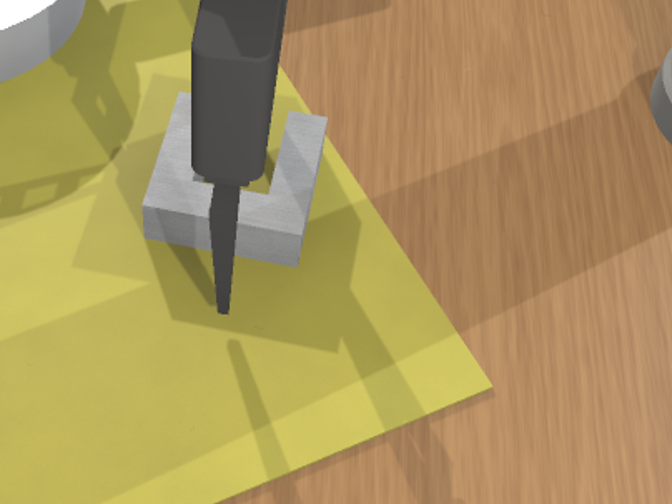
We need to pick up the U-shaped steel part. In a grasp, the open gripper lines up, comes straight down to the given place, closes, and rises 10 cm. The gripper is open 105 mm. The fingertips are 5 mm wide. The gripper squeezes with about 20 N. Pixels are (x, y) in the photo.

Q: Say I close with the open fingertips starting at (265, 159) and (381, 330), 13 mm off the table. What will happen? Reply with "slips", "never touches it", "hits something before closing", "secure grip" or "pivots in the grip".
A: pivots in the grip
